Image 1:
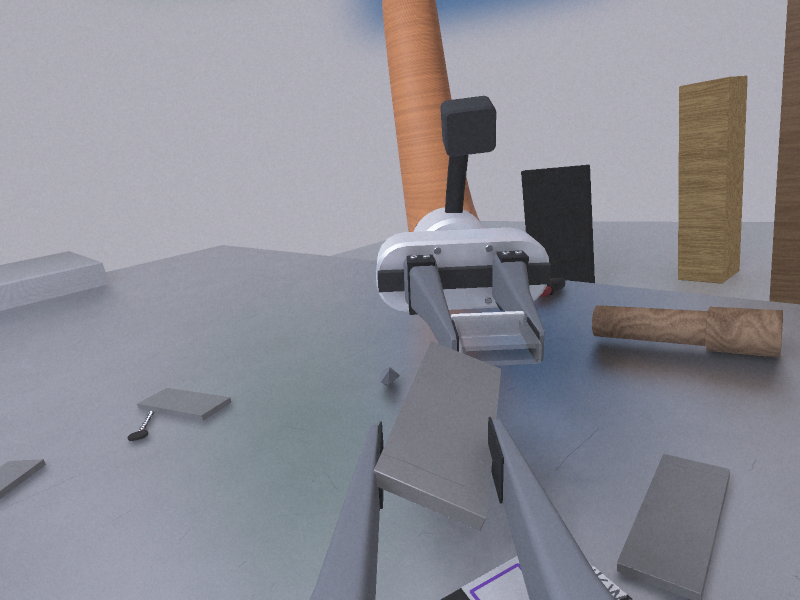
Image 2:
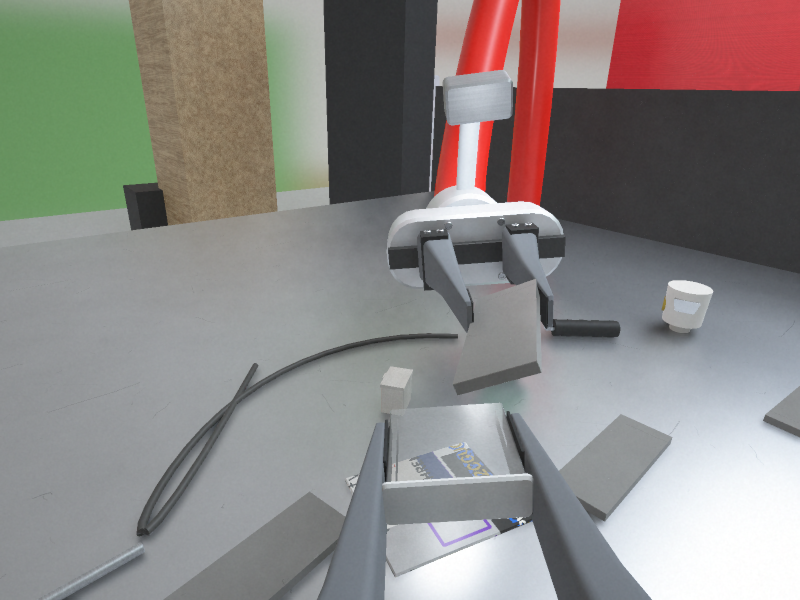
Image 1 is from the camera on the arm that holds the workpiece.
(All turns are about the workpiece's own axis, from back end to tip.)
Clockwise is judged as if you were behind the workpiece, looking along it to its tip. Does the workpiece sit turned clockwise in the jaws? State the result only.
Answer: Yes

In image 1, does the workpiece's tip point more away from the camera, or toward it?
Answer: Away

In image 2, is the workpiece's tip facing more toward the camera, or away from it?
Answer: Toward
